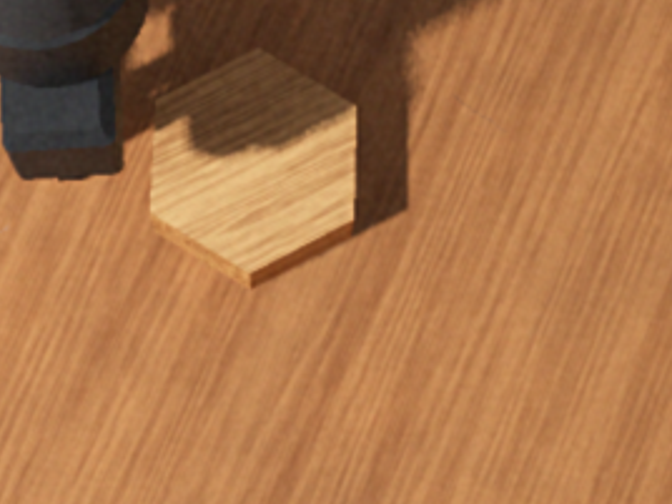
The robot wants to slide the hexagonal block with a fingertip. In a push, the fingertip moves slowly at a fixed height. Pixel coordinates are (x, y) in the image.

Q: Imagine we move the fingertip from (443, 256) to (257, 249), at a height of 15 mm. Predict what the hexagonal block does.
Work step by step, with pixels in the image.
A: In the image, it goes mostly left.
The center of mass is at (254, 169).
The push's line passes below the center of mass.
Pushing left, below the center of mass, turns it clockwise.
Answer: It slides, and turns clockwise by about 30° (seen from above).
